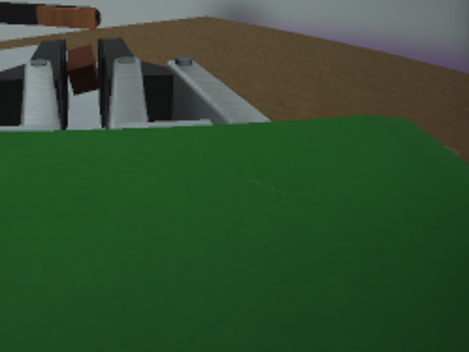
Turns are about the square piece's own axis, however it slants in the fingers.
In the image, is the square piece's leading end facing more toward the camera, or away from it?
away
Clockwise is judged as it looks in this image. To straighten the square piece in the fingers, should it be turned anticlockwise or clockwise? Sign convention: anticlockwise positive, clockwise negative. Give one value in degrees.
-14
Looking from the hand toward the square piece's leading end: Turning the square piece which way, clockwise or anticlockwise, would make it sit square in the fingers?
clockwise
